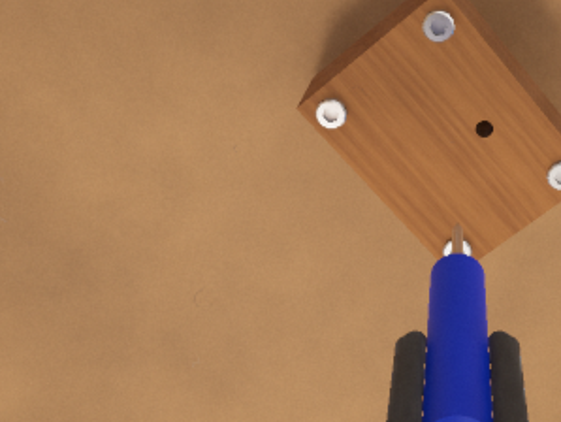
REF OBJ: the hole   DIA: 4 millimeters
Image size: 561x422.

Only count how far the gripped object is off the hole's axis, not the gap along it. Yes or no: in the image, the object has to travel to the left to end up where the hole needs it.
No
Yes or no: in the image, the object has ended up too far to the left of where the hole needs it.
Yes
